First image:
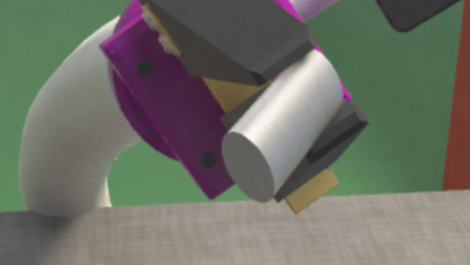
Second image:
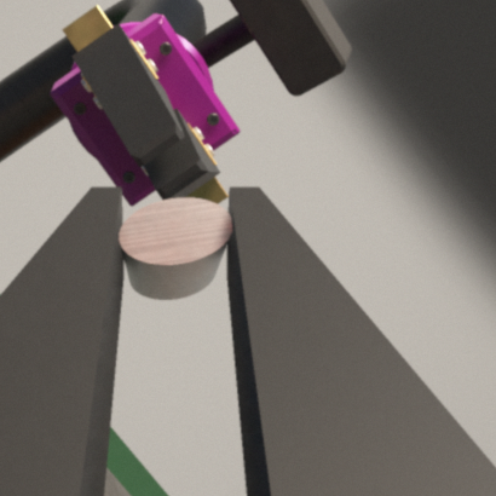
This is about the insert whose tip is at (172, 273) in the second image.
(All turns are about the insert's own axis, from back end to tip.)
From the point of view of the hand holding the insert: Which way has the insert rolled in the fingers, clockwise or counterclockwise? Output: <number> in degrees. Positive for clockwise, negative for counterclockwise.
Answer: -9
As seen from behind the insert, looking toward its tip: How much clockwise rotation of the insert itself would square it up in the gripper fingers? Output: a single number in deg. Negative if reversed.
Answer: 9
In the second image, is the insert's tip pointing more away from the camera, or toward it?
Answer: Away
